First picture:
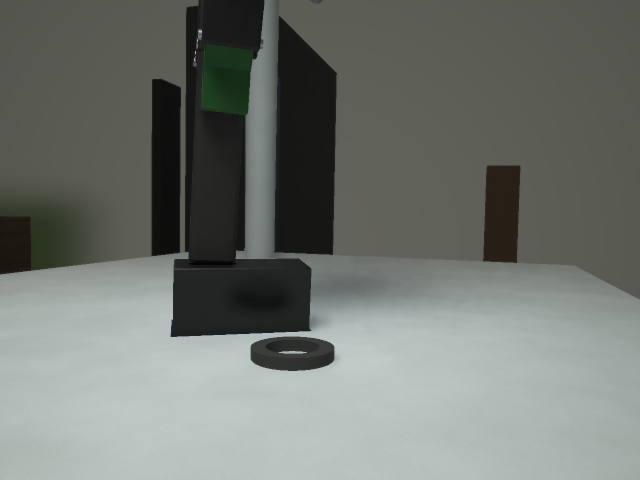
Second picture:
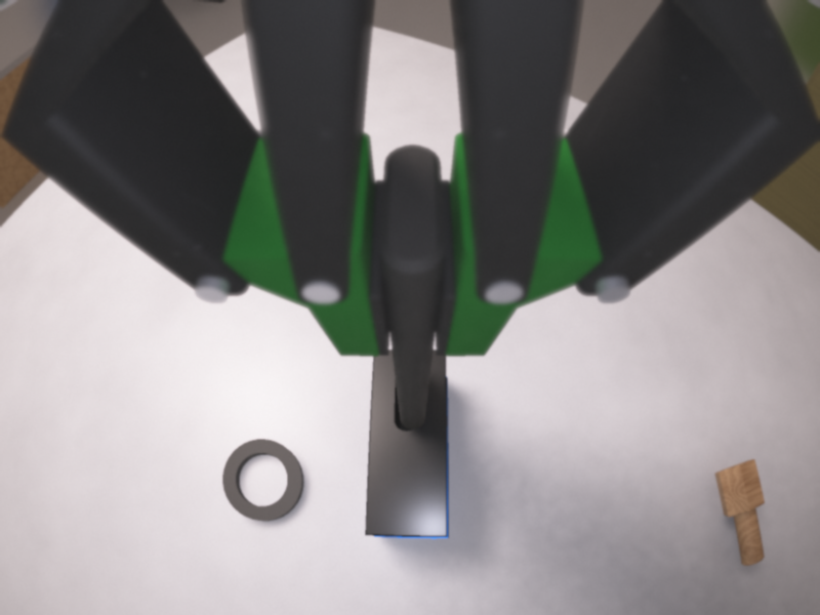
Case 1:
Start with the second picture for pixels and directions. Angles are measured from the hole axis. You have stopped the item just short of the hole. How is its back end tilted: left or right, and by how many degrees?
Right, 2°
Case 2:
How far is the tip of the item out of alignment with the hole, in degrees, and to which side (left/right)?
2 degrees, left
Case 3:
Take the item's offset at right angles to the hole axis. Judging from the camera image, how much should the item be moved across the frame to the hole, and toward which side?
2.1 mm toward the left
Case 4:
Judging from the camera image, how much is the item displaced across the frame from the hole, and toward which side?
2.1 mm toward the right
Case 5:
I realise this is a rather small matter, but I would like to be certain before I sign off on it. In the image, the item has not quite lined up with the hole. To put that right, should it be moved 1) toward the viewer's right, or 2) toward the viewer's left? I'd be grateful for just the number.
2
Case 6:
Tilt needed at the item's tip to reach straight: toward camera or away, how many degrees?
Toward, 3°
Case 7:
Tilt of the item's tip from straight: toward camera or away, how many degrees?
Away, 3°
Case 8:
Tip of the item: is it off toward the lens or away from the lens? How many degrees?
Away from the lens, 3°
